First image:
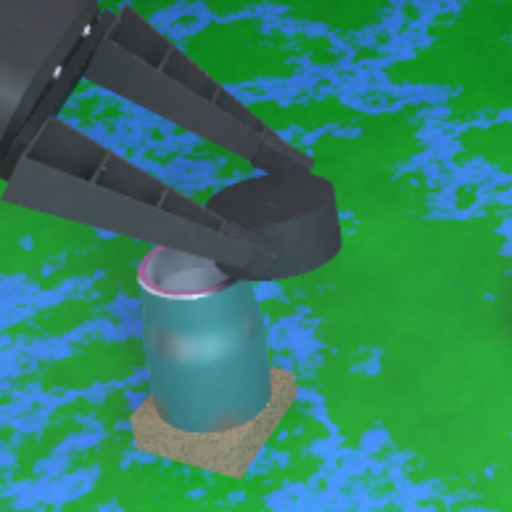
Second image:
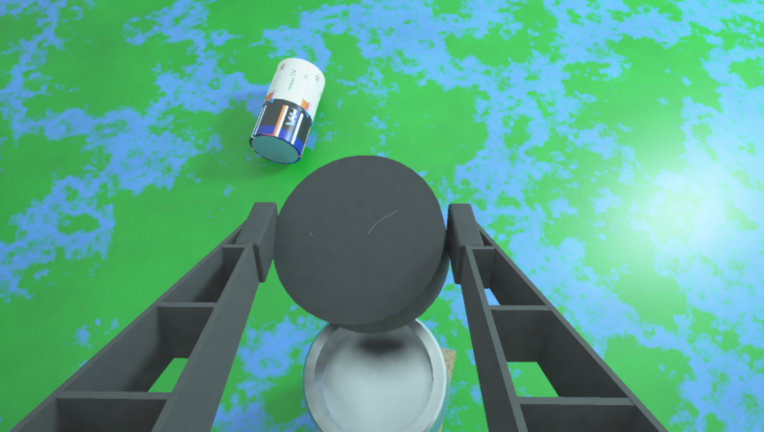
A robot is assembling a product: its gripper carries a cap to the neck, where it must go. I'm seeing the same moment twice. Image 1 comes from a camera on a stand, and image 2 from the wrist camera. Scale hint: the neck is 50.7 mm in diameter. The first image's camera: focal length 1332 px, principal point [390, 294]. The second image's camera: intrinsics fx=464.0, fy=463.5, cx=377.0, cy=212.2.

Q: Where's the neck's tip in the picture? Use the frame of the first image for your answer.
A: [192, 264]
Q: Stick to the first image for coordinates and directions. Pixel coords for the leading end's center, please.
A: [278, 251]
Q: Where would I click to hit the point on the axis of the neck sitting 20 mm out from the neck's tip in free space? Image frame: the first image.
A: [186, 226]
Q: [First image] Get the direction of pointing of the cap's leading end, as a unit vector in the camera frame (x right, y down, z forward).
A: [0.13, 0.88, 0.45]
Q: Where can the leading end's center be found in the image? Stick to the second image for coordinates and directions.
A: [372, 255]
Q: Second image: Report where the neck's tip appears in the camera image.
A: [373, 374]
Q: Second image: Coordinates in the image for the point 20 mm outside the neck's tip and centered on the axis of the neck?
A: [367, 366]
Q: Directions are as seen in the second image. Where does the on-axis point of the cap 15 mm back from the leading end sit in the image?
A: [363, 243]
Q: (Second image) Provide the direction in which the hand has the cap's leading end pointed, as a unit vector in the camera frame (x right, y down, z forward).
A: [0.21, 0.34, 0.92]
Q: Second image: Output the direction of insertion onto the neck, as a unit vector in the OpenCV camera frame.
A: [0.09, 0.44, 0.89]
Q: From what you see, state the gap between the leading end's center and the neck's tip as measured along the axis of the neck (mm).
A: 9.5 mm
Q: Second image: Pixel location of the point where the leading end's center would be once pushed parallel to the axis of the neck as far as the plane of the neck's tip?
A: [375, 264]
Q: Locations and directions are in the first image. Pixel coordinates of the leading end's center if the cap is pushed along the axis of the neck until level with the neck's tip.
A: [280, 269]
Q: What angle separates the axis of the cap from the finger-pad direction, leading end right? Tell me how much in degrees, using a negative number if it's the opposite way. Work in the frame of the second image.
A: 11
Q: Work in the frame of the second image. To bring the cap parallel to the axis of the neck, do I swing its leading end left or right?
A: left
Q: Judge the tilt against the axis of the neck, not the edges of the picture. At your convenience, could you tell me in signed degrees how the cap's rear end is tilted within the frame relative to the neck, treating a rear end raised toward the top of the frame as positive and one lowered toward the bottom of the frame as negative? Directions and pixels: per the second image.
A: -6°
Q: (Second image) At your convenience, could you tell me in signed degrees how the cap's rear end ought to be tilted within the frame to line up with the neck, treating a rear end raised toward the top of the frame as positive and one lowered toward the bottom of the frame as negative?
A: +6°
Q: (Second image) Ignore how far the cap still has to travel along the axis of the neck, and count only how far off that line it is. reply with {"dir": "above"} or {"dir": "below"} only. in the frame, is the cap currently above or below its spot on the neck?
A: {"dir": "above"}
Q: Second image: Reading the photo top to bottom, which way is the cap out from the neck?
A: Toward the top
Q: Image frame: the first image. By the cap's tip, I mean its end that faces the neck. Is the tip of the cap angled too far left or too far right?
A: Too far right
